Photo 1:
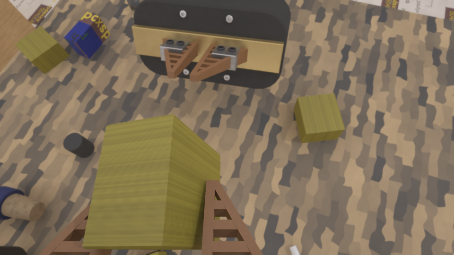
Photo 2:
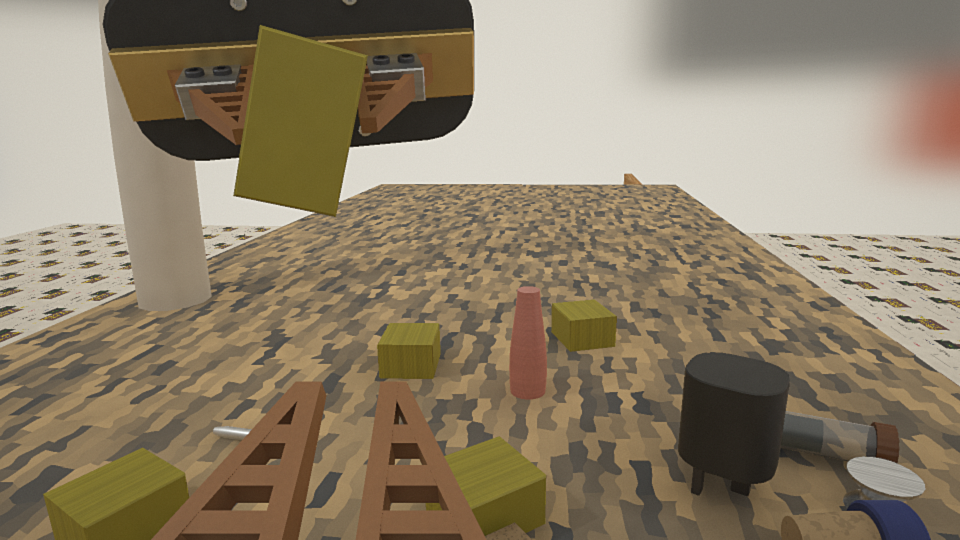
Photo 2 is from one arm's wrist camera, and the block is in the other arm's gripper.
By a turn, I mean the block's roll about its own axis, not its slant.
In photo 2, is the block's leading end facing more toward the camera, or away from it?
Toward
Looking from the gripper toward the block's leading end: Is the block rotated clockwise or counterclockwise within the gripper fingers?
Counterclockwise
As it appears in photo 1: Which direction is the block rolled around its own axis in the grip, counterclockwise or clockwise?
Counterclockwise
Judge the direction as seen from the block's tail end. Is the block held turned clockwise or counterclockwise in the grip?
Counterclockwise
